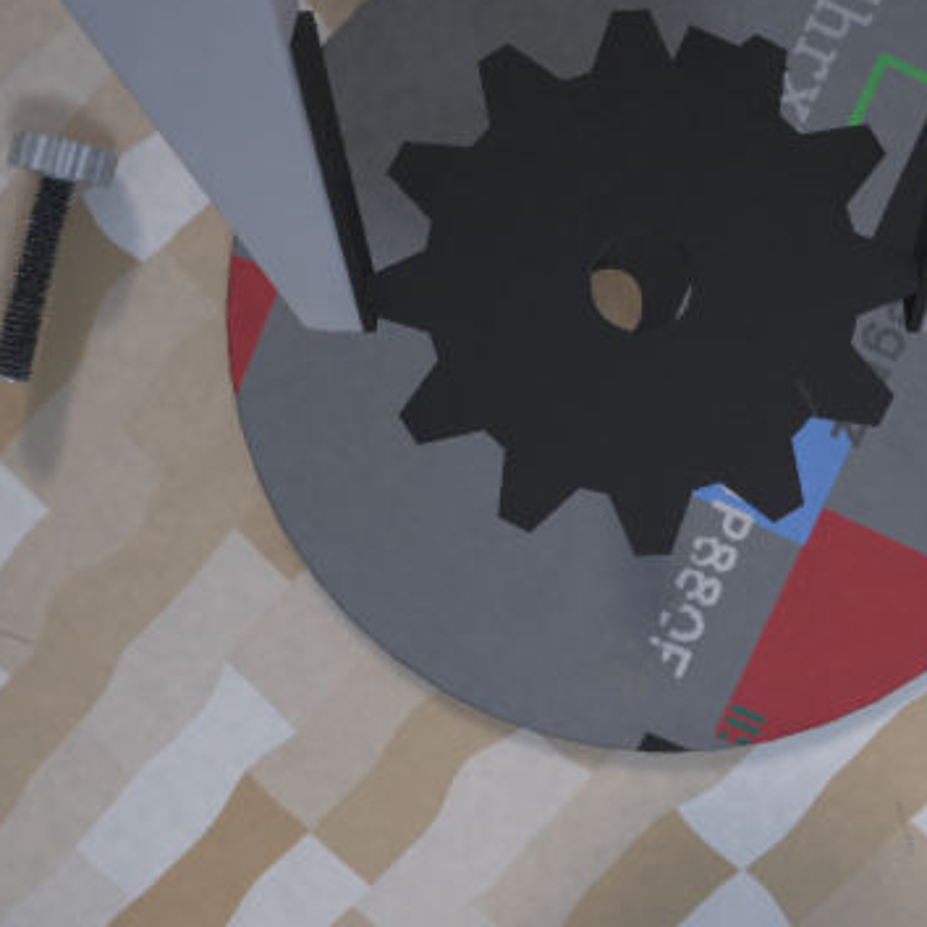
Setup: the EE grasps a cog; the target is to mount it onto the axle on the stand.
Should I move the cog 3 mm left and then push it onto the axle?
Yes. It's already straight, so go ahead.
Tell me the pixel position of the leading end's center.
(641, 284)
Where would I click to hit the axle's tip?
(609, 300)
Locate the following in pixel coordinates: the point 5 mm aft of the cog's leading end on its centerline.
(641, 281)
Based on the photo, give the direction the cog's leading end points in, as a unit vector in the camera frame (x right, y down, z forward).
[-0.01, -0.23, 0.97]
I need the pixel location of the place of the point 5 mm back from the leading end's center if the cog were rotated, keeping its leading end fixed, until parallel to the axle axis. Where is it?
(641, 281)
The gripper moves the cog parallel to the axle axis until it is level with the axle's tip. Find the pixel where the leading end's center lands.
(640, 299)
